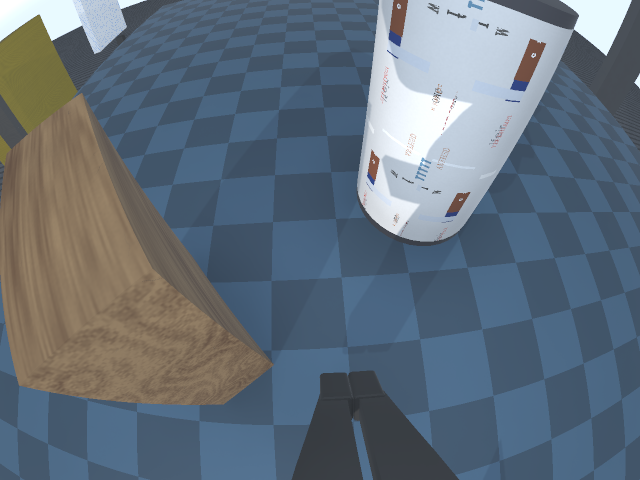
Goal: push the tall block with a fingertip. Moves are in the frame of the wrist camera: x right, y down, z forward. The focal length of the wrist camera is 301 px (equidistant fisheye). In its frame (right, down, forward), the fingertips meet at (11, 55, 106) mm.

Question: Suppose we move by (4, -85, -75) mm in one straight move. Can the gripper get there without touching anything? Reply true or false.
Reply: true
